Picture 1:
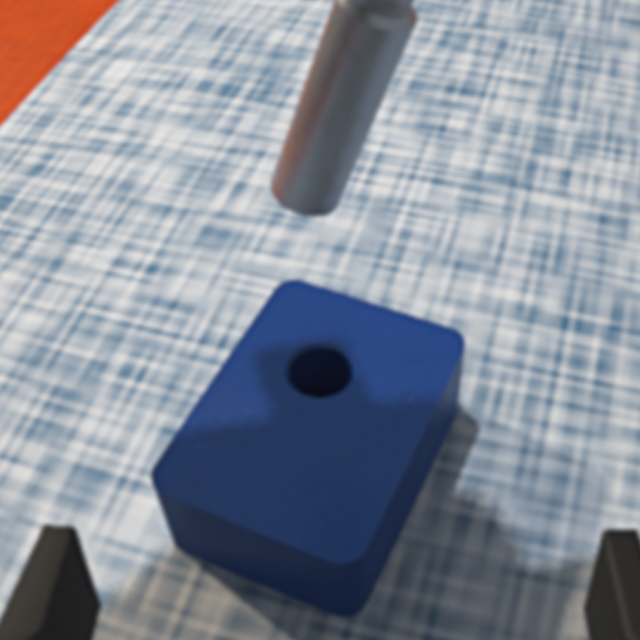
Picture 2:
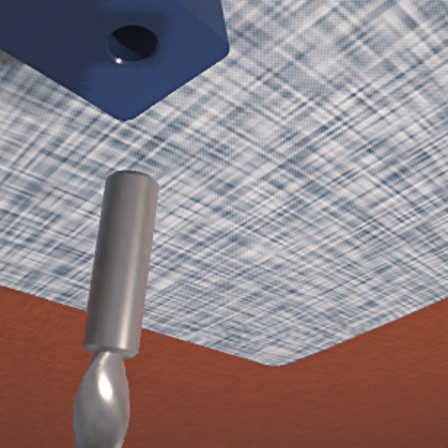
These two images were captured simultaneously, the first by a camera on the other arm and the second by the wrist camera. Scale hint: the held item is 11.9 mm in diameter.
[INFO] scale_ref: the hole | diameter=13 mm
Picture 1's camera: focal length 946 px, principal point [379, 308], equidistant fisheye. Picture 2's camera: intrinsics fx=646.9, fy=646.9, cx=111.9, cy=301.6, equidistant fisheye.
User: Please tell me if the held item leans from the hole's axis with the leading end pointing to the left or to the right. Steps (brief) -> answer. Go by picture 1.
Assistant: Leading end at [303, 196]
30 mm back along its center line: [360, 49]
If it were straight, that would be at [293, 37]
The difference has a component of 65.8 px to the right
At about 7.01 px/mm, that's 65.8 / 7.01 = 9.4 mm
Its tail end leans asin(9.4 / 30) = 18° that way, so its leading end points to the left
So: left
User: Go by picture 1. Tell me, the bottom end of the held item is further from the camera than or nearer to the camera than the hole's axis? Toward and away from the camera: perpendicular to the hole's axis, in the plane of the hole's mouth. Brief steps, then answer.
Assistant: Picture 1: leading end at [303, 196], hole at [320, 369]
Picture 2: leading end at [133, 178], hole at [132, 45]
Let g be the gap along the axis, d the offset away from picture 1's camera, and s the offset to the right in picture 1
s ≈ -1.2 mm
In picture 1 it looks 28.3 mm out along the axis: 0.63 g + 0.77 d = 28.3
In picture 2 it looks -0.6 mm across the axis (right is positive): 0.96 d - 0.29 s = -0.6
Solving: g = 46.1 mm, d = -1.0 mm
So: nearer
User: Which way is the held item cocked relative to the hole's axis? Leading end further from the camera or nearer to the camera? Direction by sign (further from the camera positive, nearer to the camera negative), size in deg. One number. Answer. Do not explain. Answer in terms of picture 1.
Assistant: +4
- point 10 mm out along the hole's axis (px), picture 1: [318, 336]
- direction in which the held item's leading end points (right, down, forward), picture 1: [-0.32, 0.62, 0.71]
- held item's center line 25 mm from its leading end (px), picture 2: [118, 289]
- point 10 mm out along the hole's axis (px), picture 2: [132, 71]
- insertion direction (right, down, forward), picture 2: [0.00, -0.90, 0.44]
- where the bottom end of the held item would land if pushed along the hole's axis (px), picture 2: [129, 41]
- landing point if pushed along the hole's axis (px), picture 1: [315, 373]
